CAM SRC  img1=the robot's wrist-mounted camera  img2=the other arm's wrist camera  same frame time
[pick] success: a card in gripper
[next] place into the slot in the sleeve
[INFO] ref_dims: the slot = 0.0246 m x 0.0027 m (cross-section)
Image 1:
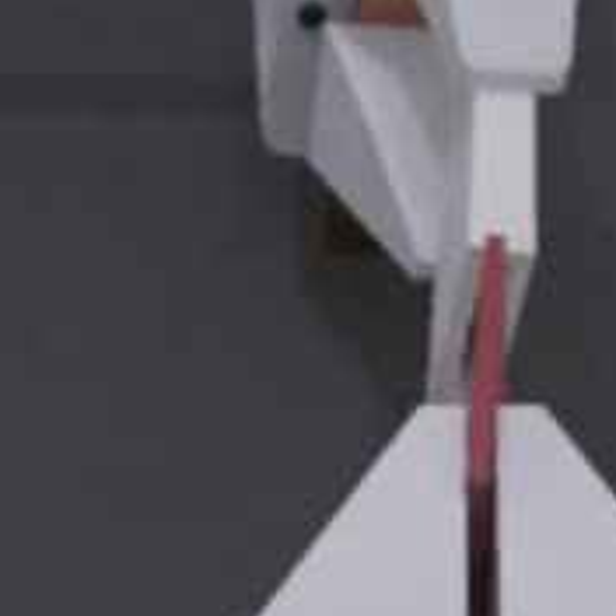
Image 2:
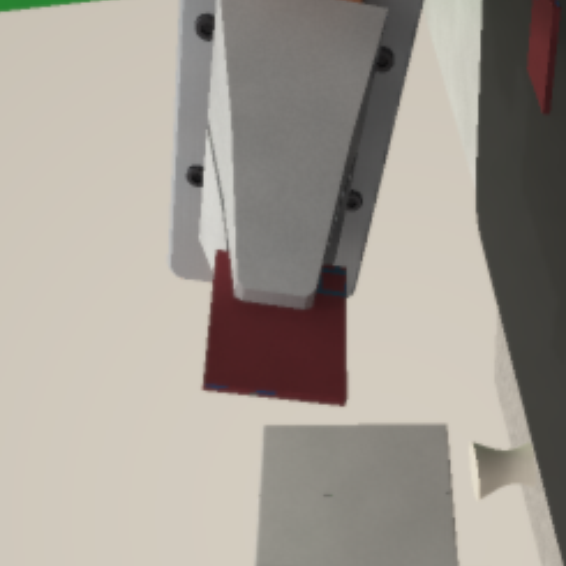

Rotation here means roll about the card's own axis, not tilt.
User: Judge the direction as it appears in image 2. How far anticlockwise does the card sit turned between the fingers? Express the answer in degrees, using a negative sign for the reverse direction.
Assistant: 0

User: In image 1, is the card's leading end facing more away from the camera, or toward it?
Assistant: Away

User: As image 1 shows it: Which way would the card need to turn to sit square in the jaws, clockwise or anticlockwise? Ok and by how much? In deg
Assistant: 0°
